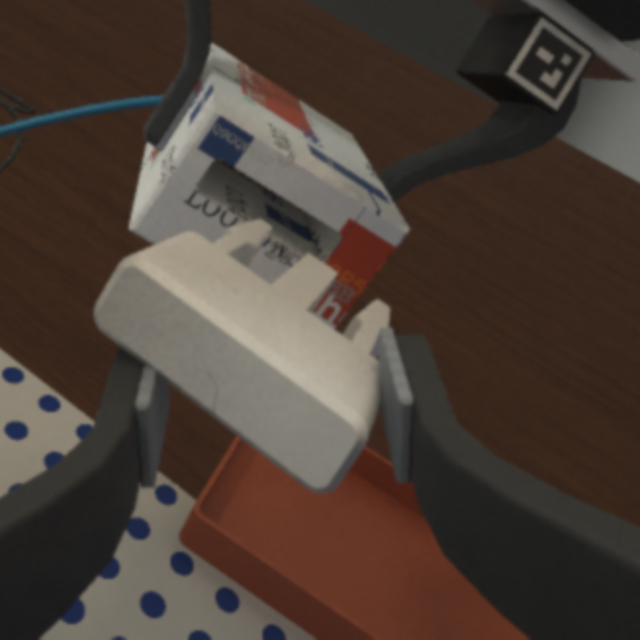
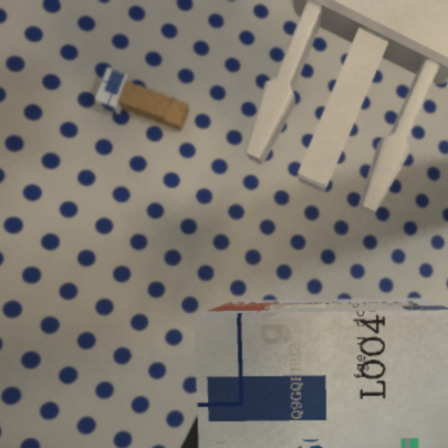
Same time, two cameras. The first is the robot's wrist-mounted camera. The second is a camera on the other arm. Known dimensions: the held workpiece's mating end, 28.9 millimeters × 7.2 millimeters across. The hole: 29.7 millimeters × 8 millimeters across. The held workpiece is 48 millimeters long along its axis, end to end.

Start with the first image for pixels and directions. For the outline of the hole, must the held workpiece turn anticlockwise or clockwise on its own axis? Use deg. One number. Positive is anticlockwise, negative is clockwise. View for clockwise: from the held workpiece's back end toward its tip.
-4
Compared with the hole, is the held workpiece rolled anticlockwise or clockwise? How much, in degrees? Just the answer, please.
4 deg anticlockwise
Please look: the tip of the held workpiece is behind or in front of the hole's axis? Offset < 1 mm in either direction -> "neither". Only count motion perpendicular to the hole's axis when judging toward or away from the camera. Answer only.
Behind
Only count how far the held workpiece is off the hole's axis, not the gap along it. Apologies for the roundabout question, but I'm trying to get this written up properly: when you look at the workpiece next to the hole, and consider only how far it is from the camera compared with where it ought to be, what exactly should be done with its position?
Move it closer to the camera
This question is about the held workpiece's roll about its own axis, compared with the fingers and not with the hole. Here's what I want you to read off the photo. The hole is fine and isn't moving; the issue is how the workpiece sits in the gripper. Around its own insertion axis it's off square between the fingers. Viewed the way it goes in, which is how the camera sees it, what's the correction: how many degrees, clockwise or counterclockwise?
33 degrees counterclockwise
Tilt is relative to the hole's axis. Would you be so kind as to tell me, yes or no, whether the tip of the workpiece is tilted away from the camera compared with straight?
Yes
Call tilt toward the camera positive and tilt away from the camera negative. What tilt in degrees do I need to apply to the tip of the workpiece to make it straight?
+19°
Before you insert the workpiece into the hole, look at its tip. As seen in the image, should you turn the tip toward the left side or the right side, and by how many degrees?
The left side, 16 degrees
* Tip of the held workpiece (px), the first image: [312, 280]
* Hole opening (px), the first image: [269, 213]
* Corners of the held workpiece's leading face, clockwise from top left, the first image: [259, 217], [391, 308], [367, 344], [237, 252]
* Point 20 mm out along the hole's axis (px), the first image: [279, 259]
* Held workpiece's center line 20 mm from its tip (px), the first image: [283, 310]
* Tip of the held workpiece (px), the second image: [310, 184]
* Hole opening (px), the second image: [342, 305]
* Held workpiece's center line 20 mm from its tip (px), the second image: [353, 84]
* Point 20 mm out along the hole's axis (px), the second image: [340, 201]
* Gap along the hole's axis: 23 mm
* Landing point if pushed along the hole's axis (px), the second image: [313, 306]
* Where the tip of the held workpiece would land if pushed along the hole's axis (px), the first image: [296, 224]
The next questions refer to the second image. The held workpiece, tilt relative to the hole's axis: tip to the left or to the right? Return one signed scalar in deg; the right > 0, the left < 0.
-24
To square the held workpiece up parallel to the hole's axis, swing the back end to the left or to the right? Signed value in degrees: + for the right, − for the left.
-24
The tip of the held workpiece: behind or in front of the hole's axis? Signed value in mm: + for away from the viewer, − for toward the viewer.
-1
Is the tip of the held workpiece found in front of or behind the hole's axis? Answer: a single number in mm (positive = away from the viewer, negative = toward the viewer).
-1
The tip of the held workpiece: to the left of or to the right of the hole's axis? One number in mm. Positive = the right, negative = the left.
-6
